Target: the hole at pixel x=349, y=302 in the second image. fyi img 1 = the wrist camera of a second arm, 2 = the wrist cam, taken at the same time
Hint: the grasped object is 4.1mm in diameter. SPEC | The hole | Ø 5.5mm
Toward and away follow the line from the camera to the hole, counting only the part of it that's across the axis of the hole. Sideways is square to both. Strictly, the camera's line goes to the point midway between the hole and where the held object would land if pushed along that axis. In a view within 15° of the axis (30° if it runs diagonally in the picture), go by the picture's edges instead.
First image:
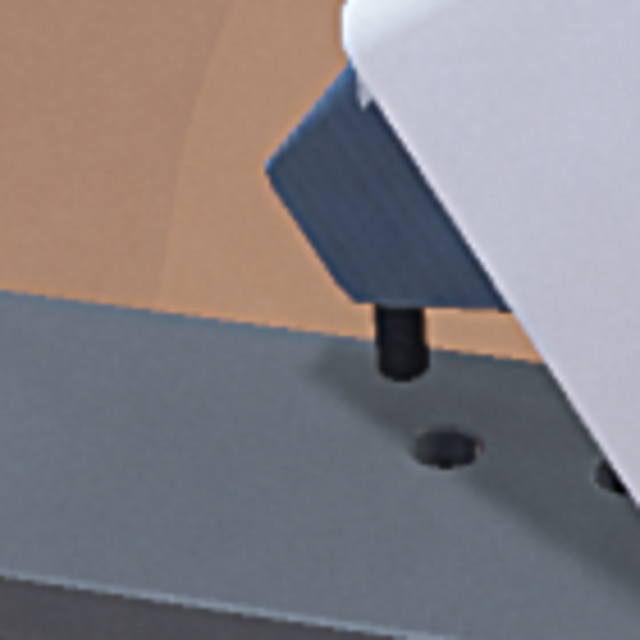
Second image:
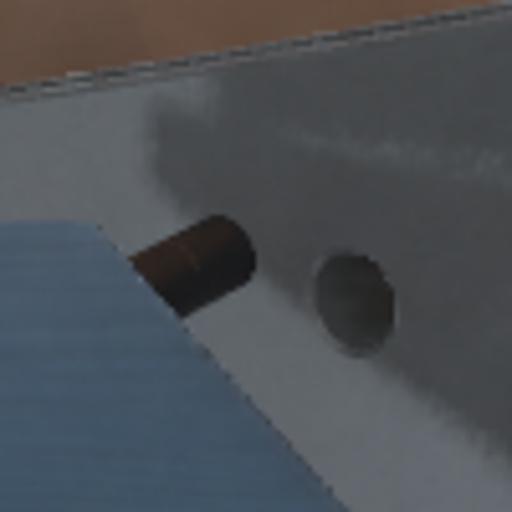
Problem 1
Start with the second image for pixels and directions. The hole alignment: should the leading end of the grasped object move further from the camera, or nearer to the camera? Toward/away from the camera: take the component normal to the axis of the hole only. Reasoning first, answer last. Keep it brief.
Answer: The second image: leading end at (230, 249), hole at (349, 302)
The first image: leading end at (404, 367), hole at (444, 445)
Let g be the gap along the axis, d the offset away from the second image's camera, and s the offset downward in the second image
s ≈ -5.1 mm
In the second image it looks 4.7 mm out along the axis: 0.65 g + 0.76 d + 0.03 s = 4.7
In the first image it looks -3.4 mm across the axis (right is positive): -1.0 d + 0.07 s = -3.4
Solving: g = 3.9 mm, d = 3.0 mm
=> nearer

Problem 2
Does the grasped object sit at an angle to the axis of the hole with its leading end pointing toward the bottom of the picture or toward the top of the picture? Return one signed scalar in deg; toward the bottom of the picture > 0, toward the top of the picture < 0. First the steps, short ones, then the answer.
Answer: Leading end at (230, 249)
10 mm back along its center line: (94, 319)
If it were straight, that would be at (97, 296)
The difference has a component of 20.1 px toward the bottom of the picture
At about 20.06 px/mm, that's 20.1 / 20.06 = 1.0 mm
Its back end leans asin(1.0 / 10) = 6° that way, so its leading end points toward the top of the picture
=> -6
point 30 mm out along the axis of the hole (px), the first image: (457, 95)
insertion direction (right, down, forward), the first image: [0.01, 0.72, 0.69]
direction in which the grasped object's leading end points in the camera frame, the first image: [0.11, 0.64, 0.76]
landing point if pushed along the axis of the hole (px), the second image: (276, 232)
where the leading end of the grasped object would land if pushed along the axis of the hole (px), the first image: (403, 409)

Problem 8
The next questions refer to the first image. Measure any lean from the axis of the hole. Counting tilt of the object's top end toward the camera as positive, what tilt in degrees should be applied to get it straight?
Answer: -6°

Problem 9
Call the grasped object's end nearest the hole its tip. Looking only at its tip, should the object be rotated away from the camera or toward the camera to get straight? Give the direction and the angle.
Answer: Toward the camera, 6°
